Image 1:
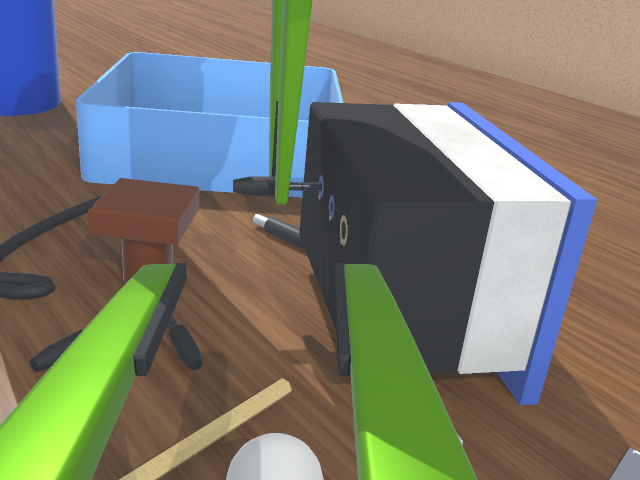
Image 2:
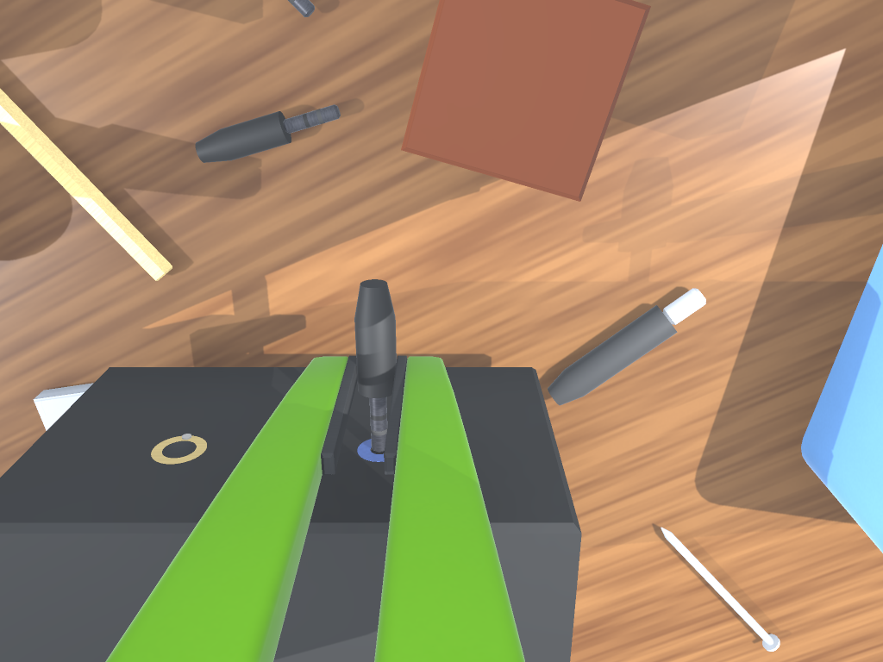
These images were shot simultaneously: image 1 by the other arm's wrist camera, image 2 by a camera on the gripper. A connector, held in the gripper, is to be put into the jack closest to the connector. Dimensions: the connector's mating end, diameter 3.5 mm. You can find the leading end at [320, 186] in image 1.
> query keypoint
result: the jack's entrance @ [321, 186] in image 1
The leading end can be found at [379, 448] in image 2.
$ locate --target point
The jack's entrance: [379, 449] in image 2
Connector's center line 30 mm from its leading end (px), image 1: [249, 186]
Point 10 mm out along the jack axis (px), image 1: [297, 186]
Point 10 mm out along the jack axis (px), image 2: [378, 407]
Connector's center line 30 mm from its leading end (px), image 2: [374, 315]
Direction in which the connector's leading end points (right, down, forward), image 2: [0.00, 0.92, 0.38]
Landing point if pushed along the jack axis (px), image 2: [379, 449]
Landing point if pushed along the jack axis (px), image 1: [321, 186]
